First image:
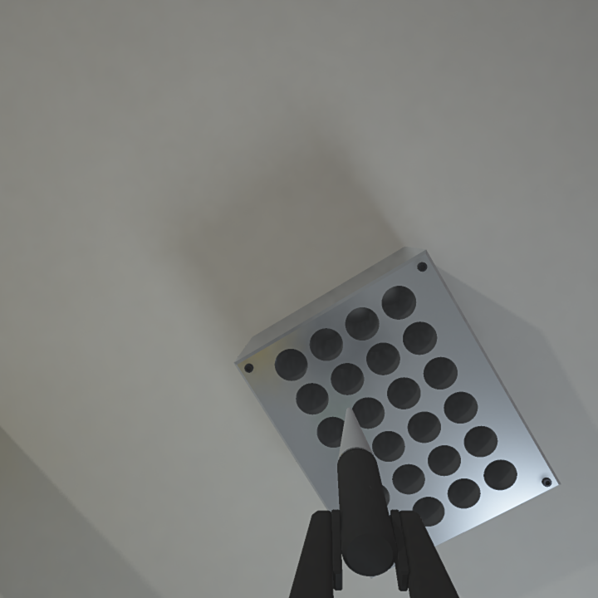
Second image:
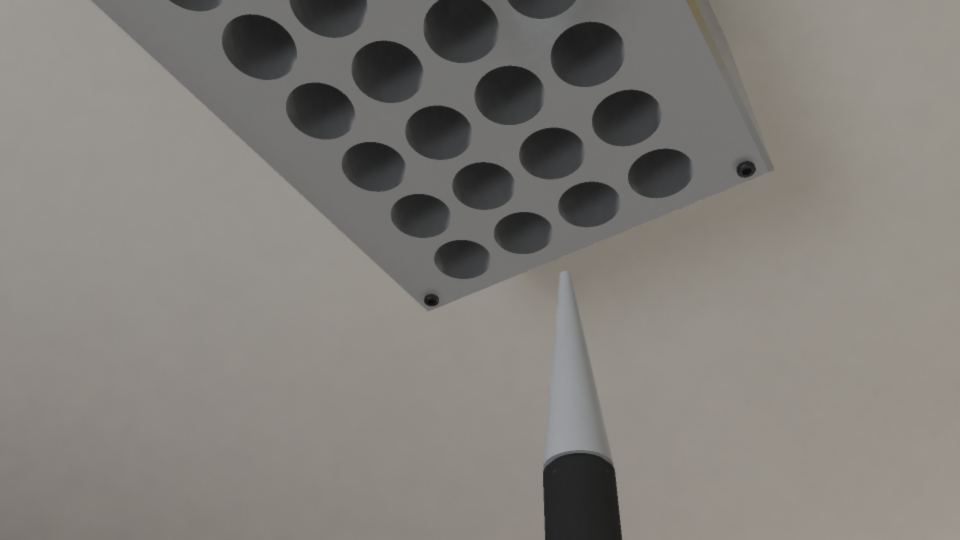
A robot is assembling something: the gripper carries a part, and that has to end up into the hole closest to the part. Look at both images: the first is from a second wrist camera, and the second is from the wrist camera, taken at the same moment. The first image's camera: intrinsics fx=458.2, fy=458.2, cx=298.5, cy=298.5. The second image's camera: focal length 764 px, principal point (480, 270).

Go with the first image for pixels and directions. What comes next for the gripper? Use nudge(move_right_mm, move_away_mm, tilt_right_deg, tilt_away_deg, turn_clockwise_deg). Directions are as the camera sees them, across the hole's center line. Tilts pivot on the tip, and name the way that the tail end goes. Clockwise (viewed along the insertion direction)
nudge(1.0, 0.1, 0, 0, 0)
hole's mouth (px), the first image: (347, 379)
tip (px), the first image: (349, 410)
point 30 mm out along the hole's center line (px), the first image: (350, 402)
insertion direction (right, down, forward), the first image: [0.06, -0.14, 0.99]
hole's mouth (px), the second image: (552, 154)
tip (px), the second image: (565, 274)
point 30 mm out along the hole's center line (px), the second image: (558, 247)
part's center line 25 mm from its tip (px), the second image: (572, 379)
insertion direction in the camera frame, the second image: [0.02, -0.74, 0.67]
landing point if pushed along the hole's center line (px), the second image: (556, 154)
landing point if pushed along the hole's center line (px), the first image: (345, 379)
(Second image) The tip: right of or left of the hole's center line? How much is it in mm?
1 mm right
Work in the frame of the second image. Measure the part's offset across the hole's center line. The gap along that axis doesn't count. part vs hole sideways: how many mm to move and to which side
1 mm, left
